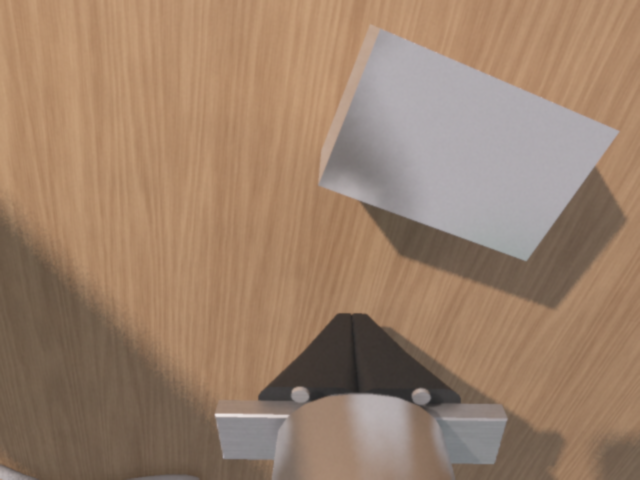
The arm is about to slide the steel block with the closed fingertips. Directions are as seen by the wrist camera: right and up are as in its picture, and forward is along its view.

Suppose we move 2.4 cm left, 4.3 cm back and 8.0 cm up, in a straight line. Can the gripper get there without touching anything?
No

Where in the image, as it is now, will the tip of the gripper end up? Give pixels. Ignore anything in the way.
(287, 91)

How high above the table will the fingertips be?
1.4 cm
